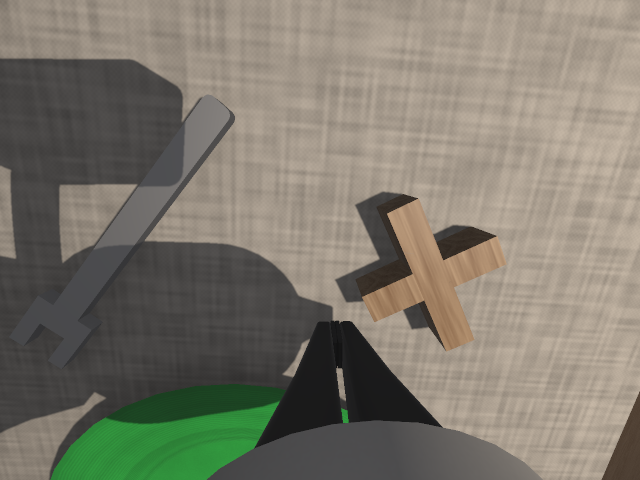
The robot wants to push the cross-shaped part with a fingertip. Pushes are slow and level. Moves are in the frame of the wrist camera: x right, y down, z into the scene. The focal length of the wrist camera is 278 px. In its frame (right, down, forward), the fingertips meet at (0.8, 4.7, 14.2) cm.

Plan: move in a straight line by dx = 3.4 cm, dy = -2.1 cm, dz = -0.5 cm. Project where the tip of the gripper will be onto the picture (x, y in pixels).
(404, 293)

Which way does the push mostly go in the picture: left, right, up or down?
right

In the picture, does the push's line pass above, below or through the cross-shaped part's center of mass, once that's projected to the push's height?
Through it

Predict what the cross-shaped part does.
It slides along with almost no turn.

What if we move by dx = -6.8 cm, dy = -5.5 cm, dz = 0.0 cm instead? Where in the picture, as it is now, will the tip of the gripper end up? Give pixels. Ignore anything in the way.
(202, 225)
